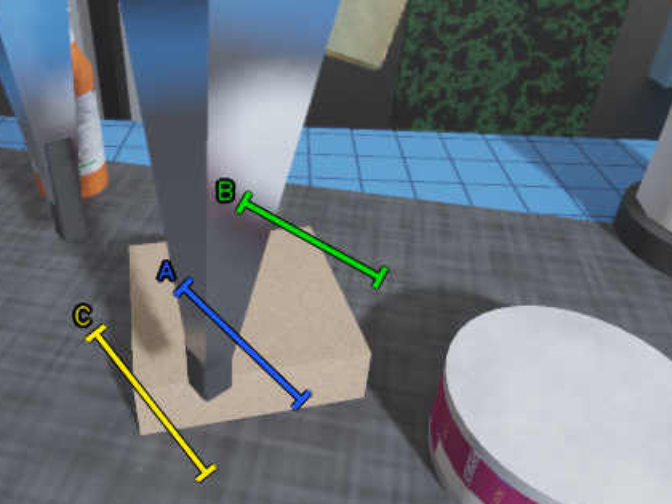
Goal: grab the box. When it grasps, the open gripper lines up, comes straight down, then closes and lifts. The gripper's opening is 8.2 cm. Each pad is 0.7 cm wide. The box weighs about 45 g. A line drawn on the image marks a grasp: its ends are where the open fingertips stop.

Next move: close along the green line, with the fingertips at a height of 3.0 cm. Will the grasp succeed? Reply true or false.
false
